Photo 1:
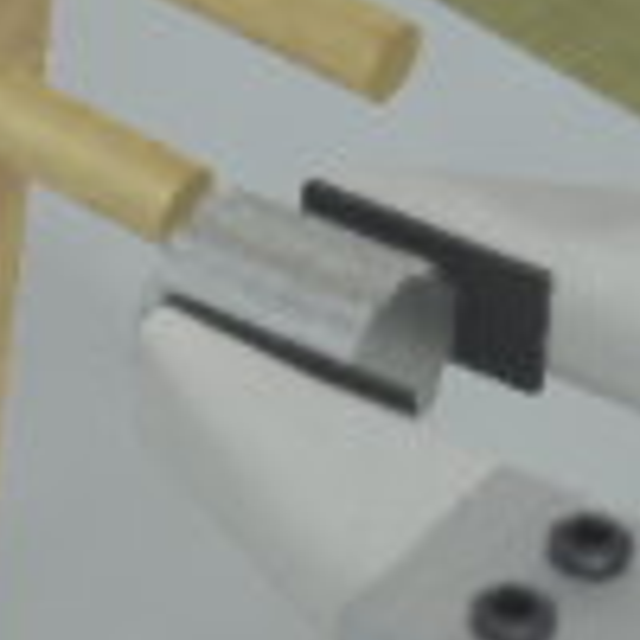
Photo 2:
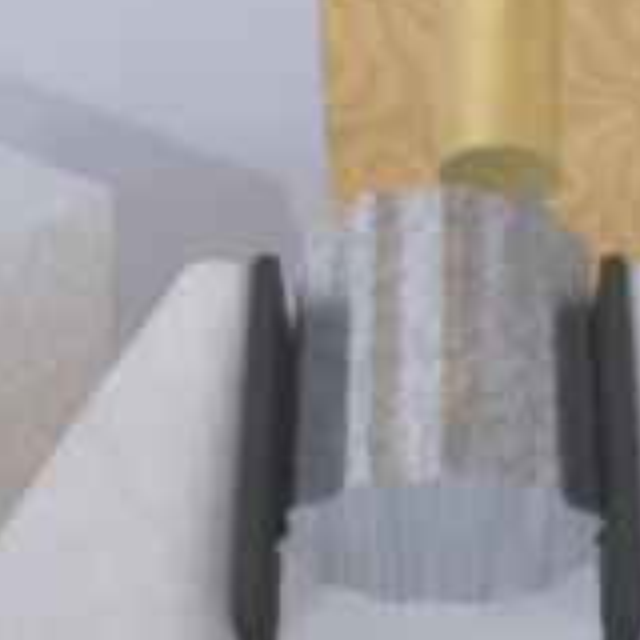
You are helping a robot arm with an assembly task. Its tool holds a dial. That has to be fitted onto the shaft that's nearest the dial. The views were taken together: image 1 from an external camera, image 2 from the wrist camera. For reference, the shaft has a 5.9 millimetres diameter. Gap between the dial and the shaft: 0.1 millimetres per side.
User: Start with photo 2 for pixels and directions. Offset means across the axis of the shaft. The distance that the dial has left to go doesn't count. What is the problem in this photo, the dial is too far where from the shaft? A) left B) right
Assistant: A
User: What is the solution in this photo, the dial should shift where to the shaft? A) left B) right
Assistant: B
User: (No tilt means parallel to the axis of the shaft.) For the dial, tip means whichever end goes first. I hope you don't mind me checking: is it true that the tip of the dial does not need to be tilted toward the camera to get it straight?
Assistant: No
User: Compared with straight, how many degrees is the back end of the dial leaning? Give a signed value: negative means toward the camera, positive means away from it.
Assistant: -5°
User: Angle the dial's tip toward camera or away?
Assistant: toward
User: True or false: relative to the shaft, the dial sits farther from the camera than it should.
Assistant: True
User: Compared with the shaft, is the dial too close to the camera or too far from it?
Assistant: Too far
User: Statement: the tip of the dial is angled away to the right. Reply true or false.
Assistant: false
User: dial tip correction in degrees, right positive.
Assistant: 2
